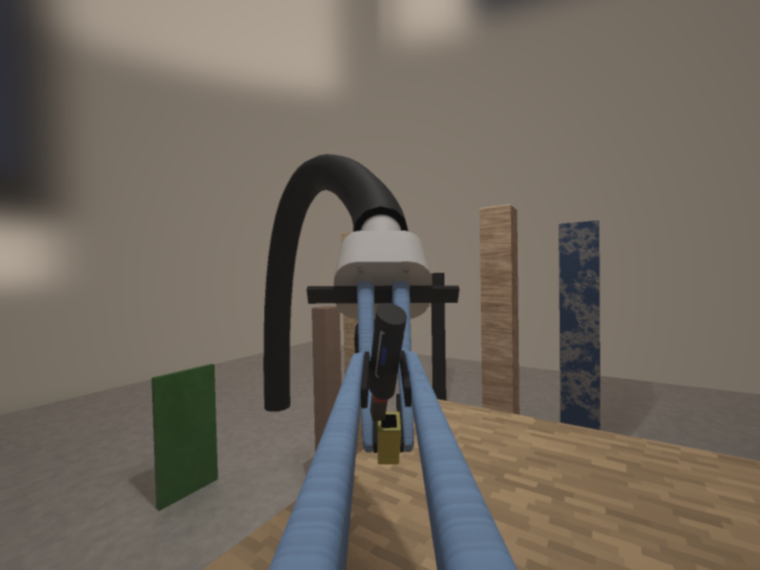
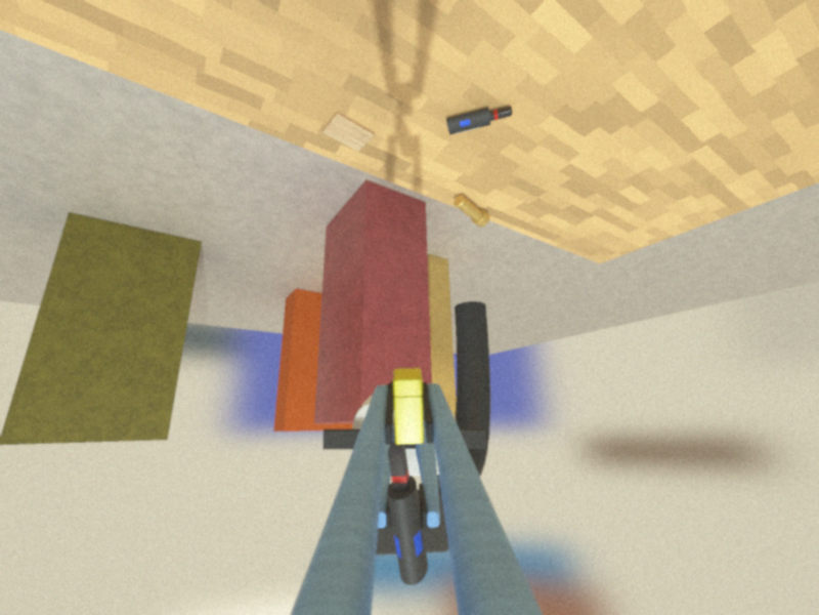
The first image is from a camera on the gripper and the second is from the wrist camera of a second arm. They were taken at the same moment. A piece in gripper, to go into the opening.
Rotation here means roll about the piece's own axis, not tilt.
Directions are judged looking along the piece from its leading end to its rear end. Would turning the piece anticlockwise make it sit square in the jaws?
yes

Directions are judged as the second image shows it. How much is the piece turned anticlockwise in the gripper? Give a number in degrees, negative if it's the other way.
-12

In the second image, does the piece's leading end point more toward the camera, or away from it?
toward
